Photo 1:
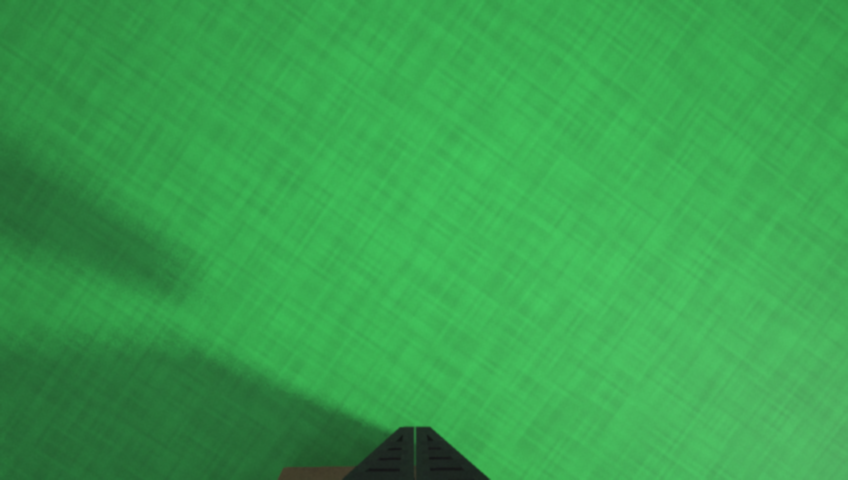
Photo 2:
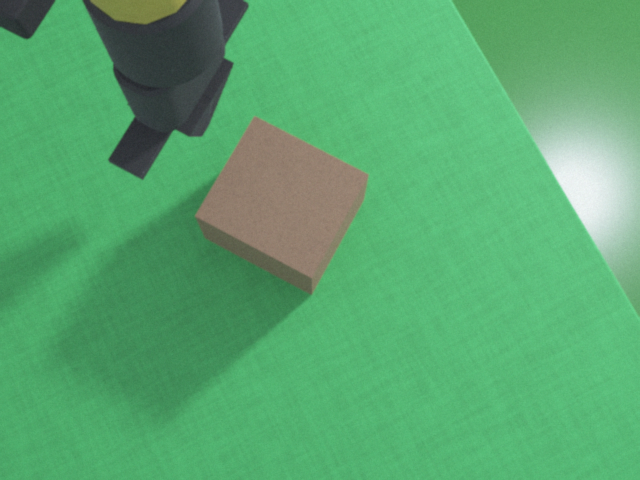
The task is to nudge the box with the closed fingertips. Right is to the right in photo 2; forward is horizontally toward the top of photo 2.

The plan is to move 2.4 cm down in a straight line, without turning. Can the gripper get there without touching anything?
Yes.
